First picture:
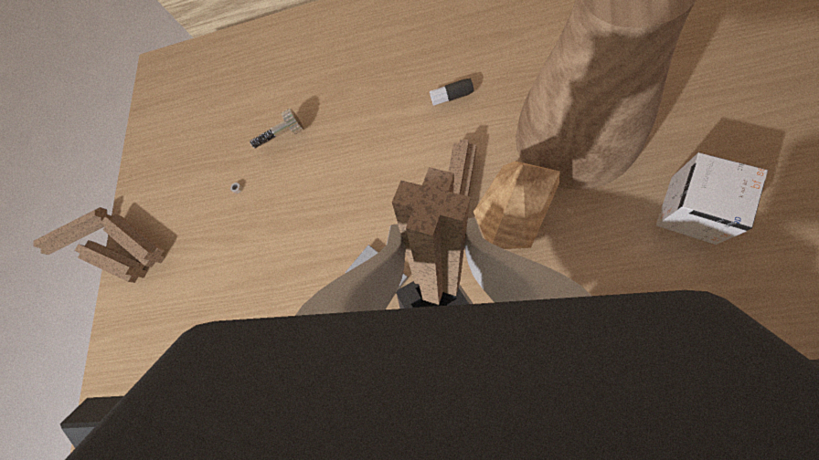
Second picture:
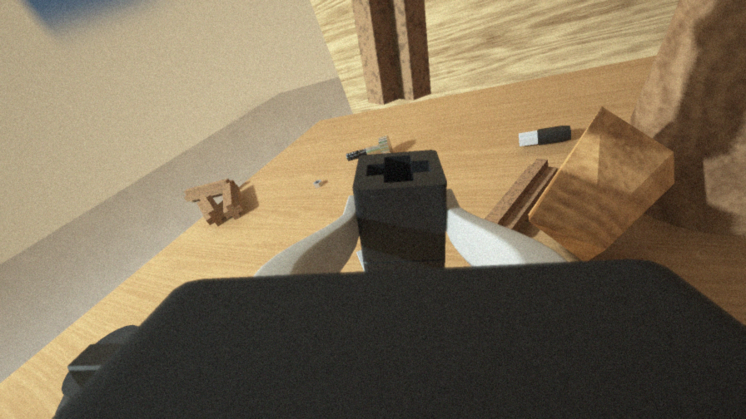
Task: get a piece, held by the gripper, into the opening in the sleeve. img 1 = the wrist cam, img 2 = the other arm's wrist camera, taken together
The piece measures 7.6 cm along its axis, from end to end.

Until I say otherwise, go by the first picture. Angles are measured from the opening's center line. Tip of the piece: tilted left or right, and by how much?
Right by 3°
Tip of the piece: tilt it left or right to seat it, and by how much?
Left by 3°
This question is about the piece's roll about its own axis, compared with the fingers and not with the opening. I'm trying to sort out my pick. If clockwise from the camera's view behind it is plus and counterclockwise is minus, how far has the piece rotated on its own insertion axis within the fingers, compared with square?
22°
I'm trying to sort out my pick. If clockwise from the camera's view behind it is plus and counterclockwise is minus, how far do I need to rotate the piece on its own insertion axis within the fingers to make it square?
-22°
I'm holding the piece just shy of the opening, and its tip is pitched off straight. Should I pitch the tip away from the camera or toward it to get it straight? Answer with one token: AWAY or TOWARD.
TOWARD
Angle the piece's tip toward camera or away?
toward
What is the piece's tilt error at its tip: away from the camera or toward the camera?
The tip is off by 3° away from the camera.
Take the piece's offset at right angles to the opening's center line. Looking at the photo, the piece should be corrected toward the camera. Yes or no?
Yes
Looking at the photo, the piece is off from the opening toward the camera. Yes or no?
No
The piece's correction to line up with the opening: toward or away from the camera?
Toward
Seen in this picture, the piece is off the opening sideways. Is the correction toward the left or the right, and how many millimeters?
Toward the left, 0.8 mm
